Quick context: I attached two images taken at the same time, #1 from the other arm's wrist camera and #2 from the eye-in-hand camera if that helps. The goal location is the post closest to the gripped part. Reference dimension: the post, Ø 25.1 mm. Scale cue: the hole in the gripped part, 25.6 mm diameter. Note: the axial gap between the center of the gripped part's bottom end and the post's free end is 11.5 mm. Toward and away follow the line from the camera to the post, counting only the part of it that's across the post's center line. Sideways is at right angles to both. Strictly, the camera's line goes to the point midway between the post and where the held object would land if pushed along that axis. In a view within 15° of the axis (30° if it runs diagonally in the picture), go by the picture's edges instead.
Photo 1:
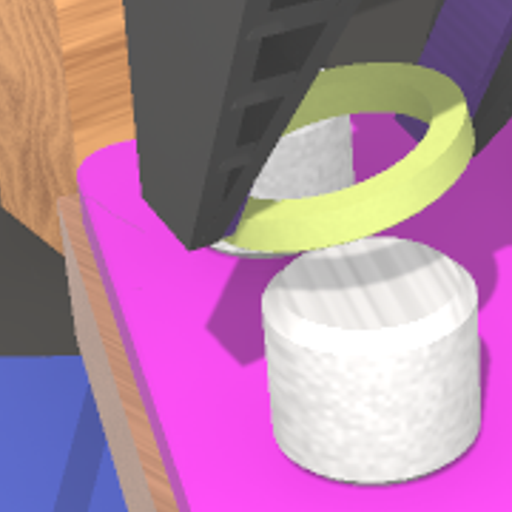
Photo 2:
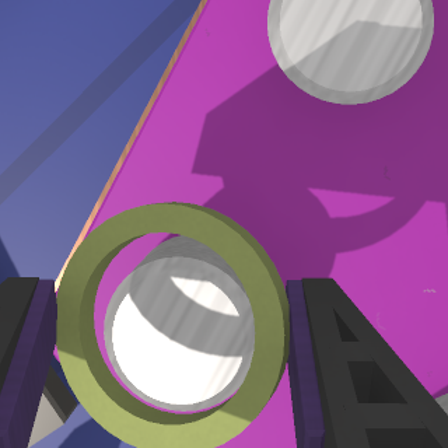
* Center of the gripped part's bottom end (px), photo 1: (334, 170)
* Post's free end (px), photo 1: (368, 281)
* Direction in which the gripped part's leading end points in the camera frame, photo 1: [0.27, 0.82, 0.50]
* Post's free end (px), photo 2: (177, 338)
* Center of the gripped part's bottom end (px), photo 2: (175, 320)
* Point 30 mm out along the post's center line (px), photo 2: (130, 428)
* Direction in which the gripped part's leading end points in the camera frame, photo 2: [0.30, 0.06, 0.95]
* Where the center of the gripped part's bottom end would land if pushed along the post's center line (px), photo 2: (189, 296)
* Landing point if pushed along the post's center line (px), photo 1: (340, 256)

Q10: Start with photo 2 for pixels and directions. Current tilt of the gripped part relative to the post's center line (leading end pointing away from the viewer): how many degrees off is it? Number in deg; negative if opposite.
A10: +0.5

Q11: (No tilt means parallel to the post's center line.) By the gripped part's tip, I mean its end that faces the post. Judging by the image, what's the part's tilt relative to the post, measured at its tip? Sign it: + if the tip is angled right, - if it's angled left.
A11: 11.9°

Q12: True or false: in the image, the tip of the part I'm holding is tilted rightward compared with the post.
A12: True

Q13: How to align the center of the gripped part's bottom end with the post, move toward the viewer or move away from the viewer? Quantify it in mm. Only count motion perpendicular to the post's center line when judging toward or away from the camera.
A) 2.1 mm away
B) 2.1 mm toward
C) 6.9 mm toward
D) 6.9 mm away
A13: D
